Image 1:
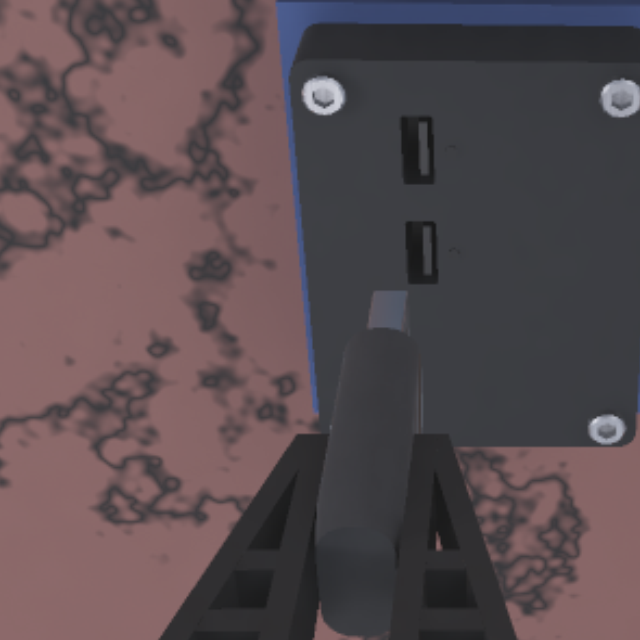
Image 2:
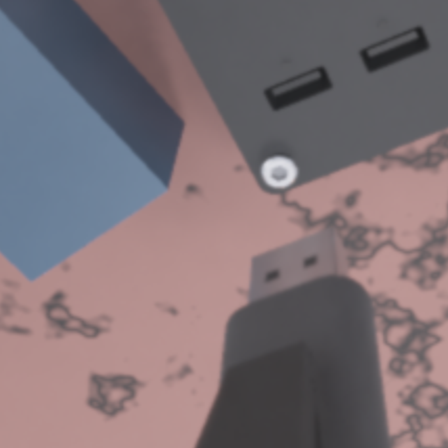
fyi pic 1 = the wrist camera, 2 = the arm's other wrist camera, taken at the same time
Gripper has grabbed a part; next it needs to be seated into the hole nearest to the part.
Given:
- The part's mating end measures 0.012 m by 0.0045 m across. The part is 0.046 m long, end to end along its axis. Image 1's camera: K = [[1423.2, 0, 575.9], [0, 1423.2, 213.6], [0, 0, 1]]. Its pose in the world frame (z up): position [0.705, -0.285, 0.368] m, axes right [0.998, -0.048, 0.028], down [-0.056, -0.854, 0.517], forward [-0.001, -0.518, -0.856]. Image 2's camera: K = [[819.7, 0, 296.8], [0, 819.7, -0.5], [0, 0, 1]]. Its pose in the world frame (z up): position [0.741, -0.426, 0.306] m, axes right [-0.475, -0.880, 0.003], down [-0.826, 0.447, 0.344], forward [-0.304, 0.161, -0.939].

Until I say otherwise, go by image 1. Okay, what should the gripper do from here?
It's lined up and straight, so slide it straight in.
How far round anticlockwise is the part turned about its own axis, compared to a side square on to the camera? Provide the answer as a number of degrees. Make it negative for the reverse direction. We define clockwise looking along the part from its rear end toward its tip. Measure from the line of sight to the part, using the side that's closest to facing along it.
+9
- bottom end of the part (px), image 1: (392,327)
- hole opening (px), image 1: (417,150)
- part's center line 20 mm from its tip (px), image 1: (379,425)
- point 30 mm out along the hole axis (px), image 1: (403,250)
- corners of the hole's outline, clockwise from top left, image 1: (400,115), (432,115), (434,184), (403,184)
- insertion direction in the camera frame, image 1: [-0.03, -0.52, 0.86]
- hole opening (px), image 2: (298,88)
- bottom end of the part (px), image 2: (298,253)
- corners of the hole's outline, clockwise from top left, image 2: (262,90), (323,65), (334,87), (273,112)
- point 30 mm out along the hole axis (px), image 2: (299,175)
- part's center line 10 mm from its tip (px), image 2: (298,305)
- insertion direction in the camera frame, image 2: [0.00, -0.34, 0.94]
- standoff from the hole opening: 49.1 mm
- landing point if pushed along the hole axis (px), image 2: (297,89)
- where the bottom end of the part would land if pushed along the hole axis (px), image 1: (417,149)
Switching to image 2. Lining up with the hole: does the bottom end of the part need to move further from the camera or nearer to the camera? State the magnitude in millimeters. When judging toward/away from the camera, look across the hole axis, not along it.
0.1 mm nearer
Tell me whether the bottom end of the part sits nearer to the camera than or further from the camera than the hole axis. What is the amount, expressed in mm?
0.1 mm further
